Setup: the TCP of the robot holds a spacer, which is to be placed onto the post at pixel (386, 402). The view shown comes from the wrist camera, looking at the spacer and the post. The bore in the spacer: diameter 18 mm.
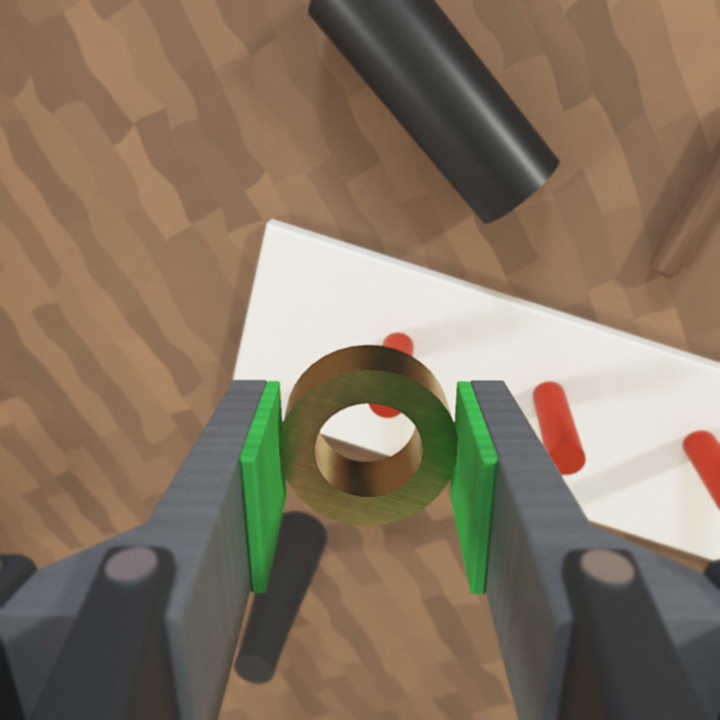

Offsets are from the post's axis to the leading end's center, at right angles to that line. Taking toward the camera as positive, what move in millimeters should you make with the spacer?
-28 mm

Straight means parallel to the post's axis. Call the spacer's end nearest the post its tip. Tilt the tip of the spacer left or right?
Right

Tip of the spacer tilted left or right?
Left

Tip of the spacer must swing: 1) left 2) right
2

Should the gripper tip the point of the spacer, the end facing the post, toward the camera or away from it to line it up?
Toward the camera

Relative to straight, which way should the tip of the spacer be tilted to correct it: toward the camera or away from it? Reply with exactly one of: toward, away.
toward
